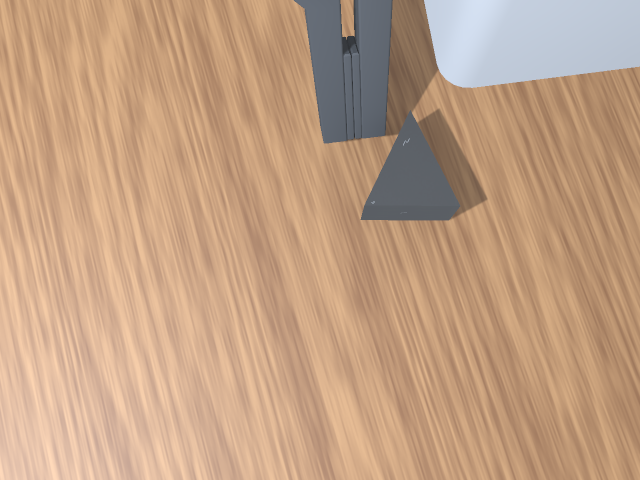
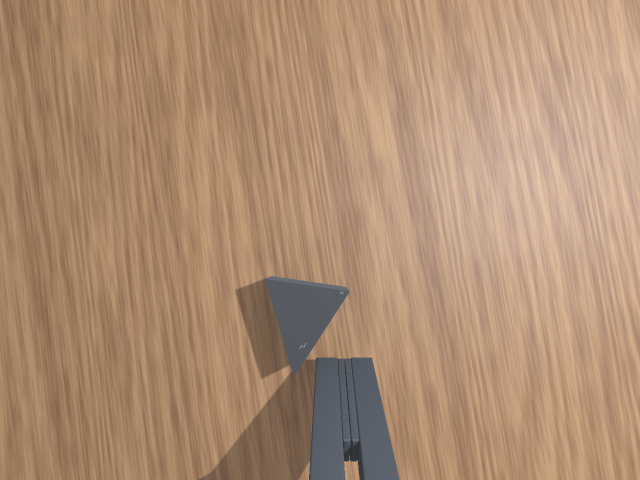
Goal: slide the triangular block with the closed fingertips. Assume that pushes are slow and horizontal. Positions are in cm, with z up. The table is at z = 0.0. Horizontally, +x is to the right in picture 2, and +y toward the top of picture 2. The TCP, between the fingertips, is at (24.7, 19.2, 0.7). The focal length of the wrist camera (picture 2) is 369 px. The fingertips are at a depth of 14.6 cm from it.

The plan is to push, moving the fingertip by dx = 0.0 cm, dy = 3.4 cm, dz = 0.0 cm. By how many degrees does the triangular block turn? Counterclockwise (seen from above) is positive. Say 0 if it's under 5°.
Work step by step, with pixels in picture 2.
The push goes from (343, 367) to (342, 281).
In picture 2, it goes mostly up.
The center of mass is at (303, 311).
The push's line passes right of the center of mass.
Pushing up, right of the center of mass, turns it counterclockwise.
Answer: 26

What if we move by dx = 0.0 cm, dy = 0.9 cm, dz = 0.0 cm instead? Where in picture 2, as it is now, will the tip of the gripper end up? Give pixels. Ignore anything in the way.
(343, 344)

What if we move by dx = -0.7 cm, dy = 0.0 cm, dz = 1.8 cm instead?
(325, 383)

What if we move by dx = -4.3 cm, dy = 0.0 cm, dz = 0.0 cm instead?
(233, 368)

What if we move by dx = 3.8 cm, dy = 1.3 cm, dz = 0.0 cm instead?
(440, 334)
